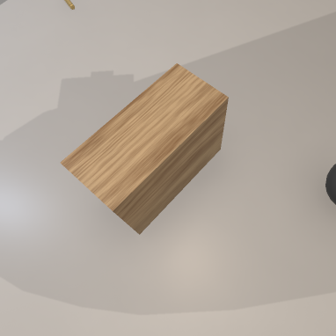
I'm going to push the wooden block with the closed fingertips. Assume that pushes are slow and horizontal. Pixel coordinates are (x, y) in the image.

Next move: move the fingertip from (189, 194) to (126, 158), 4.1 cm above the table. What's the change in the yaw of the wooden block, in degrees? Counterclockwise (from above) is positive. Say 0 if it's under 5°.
-45
